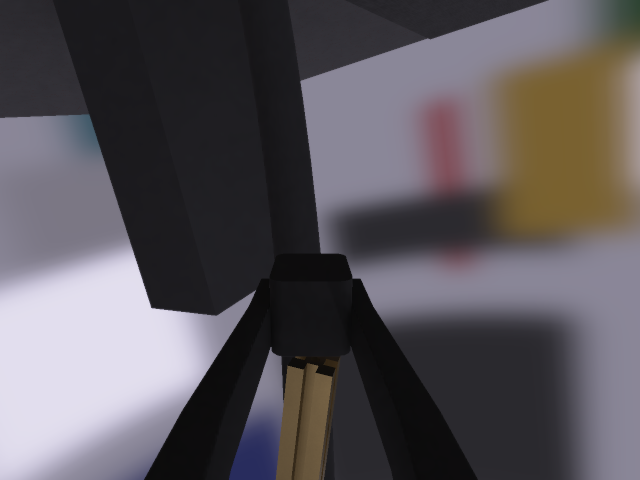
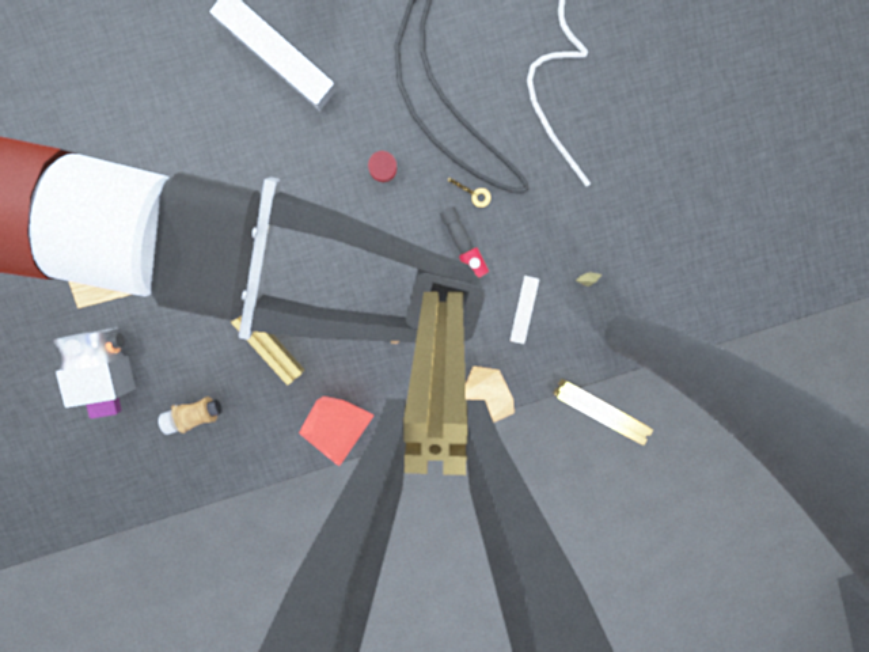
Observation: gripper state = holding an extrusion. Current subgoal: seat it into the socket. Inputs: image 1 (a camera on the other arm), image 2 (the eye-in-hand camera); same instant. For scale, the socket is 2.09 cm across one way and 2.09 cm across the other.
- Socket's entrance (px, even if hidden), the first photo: (315, 333)
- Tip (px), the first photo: (315, 359)
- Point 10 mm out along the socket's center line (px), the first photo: (315, 353)
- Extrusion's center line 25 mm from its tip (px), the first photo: (309, 407)
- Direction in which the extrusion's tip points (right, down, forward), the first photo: [0.11, -0.97, -0.21]
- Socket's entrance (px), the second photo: (446, 304)
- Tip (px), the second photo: (442, 310)
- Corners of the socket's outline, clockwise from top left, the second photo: (432, 282), (469, 291), (459, 326), (422, 317)
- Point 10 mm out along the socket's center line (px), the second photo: (446, 309)
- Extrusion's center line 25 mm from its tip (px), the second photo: (441, 330)
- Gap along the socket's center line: 11.7 mm
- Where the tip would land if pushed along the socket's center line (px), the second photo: (442, 303)
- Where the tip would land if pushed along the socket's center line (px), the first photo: (315, 335)

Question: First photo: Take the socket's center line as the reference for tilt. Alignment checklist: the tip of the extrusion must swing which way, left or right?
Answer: left

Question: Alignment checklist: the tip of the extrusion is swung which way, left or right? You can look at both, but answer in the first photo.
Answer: right

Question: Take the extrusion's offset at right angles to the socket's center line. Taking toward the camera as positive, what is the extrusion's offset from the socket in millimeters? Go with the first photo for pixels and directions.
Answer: 2.0 mm

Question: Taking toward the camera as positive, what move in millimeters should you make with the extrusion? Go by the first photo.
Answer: -2.0 mm

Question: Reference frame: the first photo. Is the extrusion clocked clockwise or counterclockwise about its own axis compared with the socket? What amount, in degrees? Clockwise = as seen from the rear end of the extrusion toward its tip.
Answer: 15 degrees counterclockwise

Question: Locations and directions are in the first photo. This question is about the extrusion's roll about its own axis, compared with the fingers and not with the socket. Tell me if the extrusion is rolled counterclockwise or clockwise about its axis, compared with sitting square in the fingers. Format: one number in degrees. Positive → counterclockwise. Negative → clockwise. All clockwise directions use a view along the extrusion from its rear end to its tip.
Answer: 0

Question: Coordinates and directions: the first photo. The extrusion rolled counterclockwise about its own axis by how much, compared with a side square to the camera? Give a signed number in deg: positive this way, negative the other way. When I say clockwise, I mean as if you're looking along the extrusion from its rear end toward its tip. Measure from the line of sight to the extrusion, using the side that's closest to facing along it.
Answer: 11

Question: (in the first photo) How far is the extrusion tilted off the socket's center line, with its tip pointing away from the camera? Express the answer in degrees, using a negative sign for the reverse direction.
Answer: 0

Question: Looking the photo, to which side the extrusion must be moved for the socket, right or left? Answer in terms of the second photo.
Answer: Right
